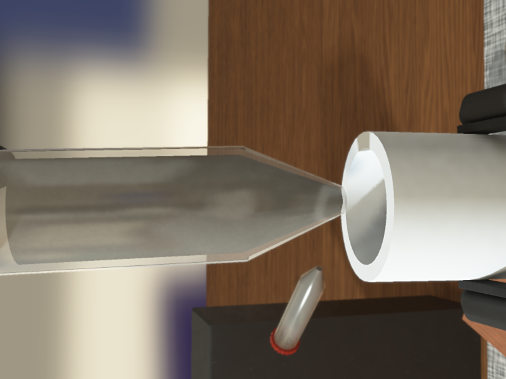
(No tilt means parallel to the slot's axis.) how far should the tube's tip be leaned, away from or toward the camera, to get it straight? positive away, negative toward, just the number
-2.1°

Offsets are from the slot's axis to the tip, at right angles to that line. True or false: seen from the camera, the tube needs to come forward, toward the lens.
False

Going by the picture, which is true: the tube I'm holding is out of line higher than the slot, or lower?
higher

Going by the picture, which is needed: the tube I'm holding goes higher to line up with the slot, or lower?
lower

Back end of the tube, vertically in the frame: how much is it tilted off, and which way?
2.2°, down

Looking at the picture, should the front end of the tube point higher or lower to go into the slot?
lower

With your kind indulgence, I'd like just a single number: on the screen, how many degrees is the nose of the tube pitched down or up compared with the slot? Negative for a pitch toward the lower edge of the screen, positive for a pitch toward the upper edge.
+2.2°
